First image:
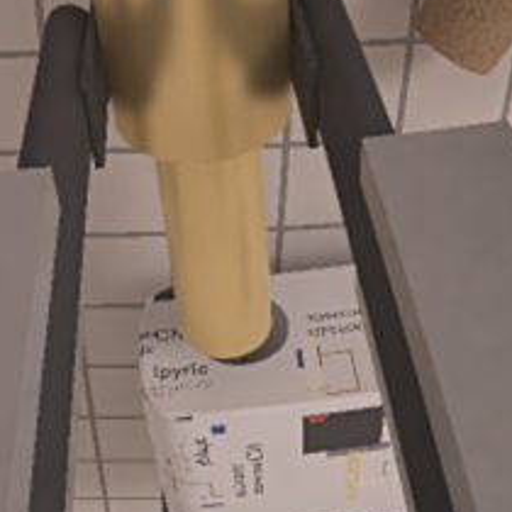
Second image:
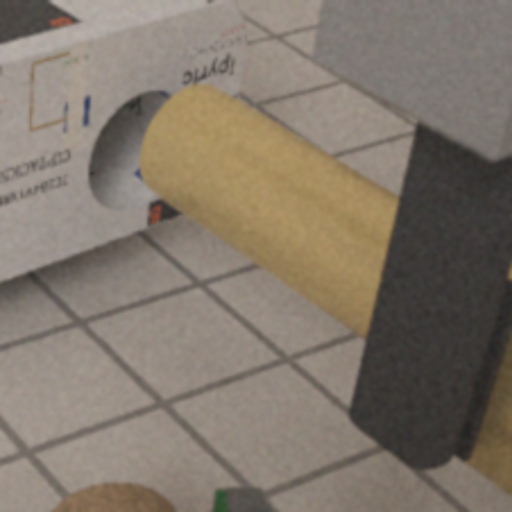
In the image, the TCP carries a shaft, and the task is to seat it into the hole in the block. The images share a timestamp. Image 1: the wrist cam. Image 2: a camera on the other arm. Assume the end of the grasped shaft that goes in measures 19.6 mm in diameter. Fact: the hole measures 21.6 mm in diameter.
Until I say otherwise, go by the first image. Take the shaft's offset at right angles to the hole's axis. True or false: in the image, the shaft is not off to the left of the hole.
False
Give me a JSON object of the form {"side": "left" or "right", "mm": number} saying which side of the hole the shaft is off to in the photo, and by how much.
{"side": "left", "mm": 3}
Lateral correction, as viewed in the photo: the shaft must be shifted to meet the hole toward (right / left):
Right
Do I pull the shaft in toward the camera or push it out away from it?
Push it out away from the camera, 5 mm.
